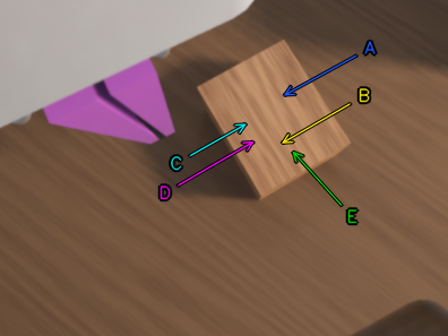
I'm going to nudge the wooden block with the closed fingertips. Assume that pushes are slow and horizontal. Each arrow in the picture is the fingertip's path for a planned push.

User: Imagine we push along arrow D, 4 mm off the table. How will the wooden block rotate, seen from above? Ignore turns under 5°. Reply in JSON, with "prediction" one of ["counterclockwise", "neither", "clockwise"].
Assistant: {"prediction": "neither"}
